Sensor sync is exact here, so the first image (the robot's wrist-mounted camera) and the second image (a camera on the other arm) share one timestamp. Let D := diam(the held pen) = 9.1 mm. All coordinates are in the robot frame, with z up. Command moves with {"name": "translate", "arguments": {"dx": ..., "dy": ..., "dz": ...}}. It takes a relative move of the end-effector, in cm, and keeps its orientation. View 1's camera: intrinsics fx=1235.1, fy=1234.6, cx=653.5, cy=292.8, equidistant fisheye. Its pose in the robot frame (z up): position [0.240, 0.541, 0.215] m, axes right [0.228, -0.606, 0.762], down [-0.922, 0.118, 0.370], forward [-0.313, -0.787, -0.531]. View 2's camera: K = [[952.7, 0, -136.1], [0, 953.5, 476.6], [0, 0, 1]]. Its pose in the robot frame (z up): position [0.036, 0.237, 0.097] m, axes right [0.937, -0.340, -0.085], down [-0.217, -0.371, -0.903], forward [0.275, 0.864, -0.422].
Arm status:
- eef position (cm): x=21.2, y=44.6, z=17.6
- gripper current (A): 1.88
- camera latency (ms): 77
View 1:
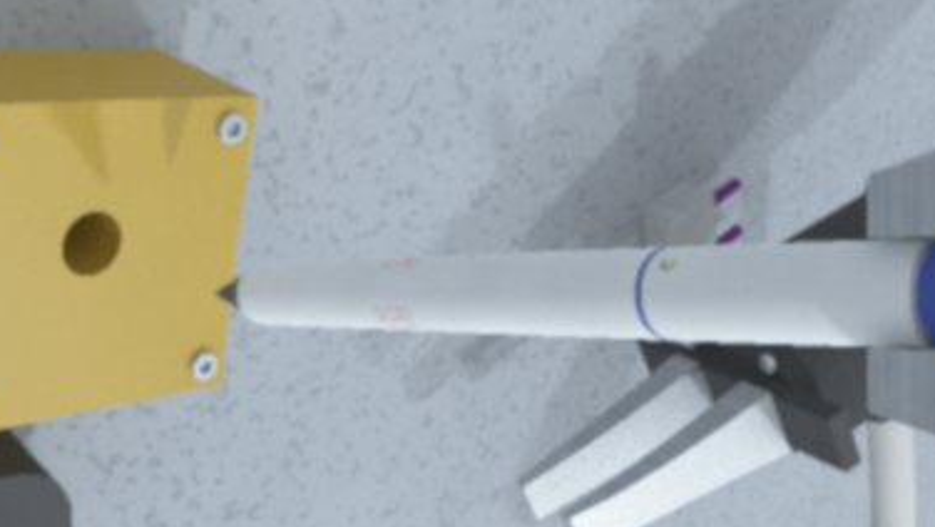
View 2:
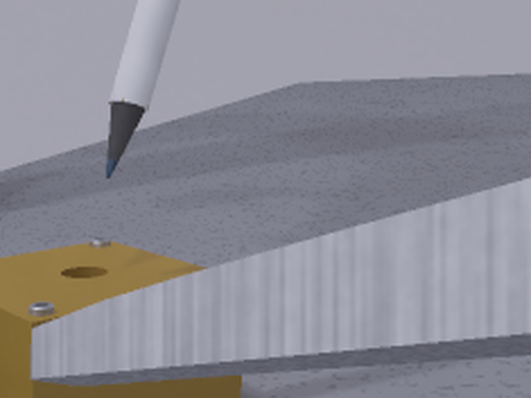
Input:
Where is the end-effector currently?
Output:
x=21.2, y=44.6, z=17.6
